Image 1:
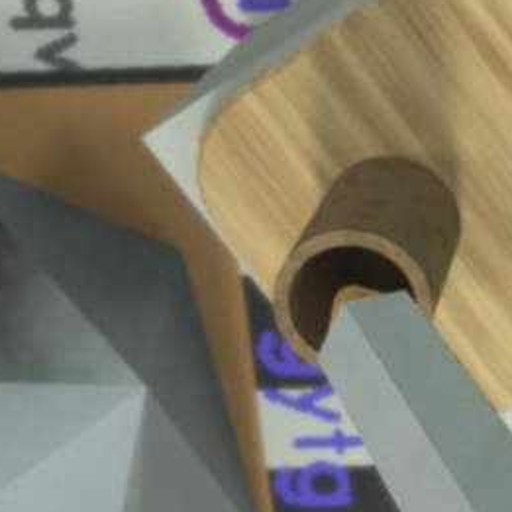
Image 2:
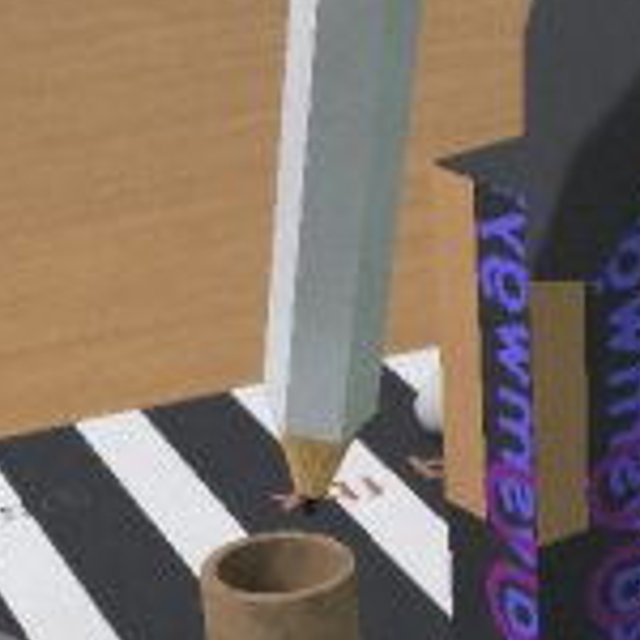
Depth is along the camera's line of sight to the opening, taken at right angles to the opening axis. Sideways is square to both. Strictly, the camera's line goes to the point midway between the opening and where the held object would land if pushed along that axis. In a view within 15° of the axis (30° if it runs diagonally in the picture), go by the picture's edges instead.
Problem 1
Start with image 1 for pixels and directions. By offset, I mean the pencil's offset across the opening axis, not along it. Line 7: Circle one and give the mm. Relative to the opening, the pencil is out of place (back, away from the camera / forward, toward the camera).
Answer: Forward, toward the camera, 3.2 mm
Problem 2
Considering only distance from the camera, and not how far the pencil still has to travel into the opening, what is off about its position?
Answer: It is too close to the camera
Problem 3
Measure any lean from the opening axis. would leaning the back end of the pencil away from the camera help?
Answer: yes
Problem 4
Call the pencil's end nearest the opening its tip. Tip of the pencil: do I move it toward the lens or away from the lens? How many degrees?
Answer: Toward the lens, 11°
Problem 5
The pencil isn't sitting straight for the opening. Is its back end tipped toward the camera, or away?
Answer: Toward
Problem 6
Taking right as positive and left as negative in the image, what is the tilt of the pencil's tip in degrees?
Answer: -20°
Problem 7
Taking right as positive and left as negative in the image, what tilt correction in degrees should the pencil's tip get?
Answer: 20°
